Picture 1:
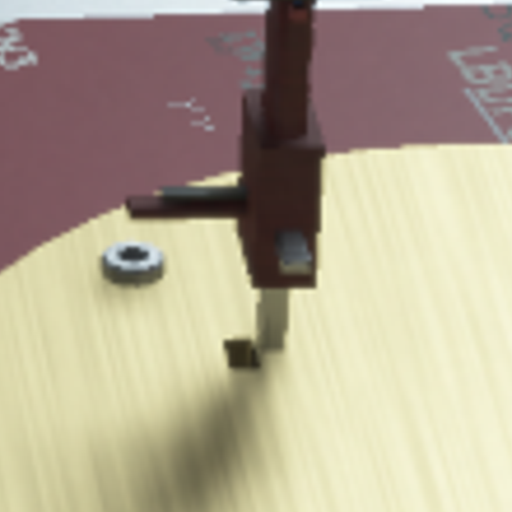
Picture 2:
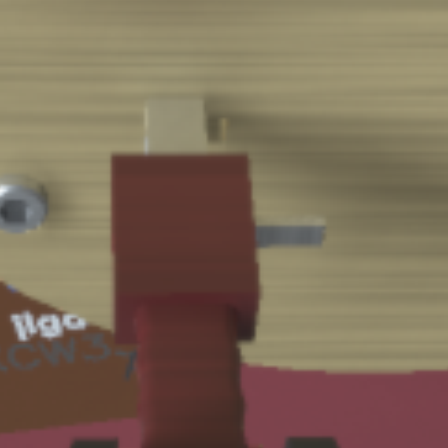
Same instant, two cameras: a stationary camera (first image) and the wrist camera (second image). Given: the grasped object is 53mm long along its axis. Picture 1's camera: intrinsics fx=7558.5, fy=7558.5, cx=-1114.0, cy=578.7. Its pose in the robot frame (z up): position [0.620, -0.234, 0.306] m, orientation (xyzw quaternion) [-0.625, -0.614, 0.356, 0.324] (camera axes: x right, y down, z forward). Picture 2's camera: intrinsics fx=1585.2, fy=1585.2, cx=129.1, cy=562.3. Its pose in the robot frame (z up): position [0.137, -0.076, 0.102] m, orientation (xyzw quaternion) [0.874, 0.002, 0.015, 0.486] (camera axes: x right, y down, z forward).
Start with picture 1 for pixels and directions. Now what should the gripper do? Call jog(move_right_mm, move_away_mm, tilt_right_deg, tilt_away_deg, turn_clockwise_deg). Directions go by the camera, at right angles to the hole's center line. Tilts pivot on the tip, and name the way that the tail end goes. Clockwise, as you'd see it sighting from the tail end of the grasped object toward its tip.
jog(-2.1, -1.8, 0, 0, 0)

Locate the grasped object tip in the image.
[270, 338]

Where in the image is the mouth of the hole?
[241, 354]

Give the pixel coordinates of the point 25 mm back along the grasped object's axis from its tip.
[288, 37]

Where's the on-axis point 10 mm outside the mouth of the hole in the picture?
[247, 235]

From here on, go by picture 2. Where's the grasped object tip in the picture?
[174, 107]

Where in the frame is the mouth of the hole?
[193, 130]

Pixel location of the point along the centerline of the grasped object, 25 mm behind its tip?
[190, 403]

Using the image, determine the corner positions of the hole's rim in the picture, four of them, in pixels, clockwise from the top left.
[161, 118], [227, 118], [225, 143], [160, 143]

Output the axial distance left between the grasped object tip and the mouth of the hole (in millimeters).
0.4 mm

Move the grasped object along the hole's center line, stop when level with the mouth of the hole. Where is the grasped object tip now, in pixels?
[174, 104]

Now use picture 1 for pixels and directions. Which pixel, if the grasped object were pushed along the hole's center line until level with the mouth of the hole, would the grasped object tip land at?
[270, 342]
